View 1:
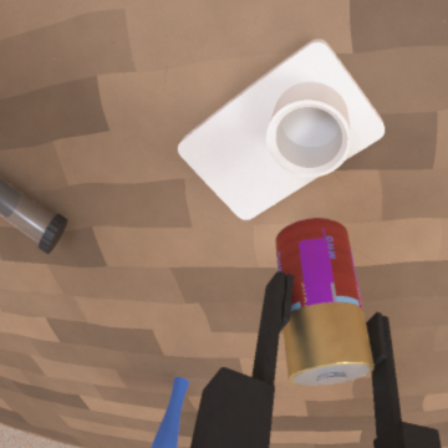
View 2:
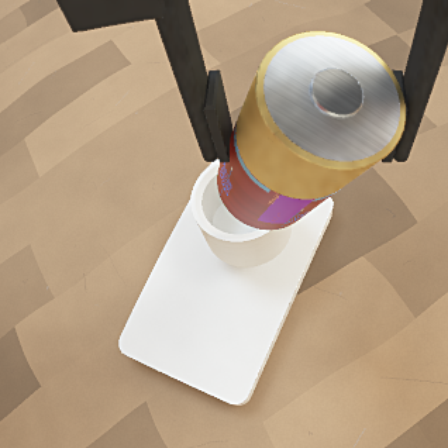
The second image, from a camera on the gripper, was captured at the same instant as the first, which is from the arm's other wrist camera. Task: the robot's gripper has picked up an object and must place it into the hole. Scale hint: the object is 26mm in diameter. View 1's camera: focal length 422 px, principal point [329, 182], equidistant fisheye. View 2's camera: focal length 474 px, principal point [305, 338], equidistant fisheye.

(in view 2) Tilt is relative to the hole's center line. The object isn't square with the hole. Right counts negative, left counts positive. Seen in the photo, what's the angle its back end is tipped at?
-14°
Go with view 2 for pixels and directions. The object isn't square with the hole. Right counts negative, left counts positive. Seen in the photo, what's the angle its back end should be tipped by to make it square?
14°
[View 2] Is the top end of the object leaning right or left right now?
Right
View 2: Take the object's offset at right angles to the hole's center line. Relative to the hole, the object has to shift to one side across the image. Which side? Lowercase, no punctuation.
left
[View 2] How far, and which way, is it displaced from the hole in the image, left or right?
8.7 mm right
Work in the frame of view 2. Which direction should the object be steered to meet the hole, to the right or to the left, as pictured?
It should be steered to the left.
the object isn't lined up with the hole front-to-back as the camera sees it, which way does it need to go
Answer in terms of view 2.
back, away from the camera
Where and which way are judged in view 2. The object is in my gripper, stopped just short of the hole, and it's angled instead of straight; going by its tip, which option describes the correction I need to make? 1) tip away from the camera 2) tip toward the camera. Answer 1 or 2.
2
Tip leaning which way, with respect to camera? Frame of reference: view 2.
Away from the camera.
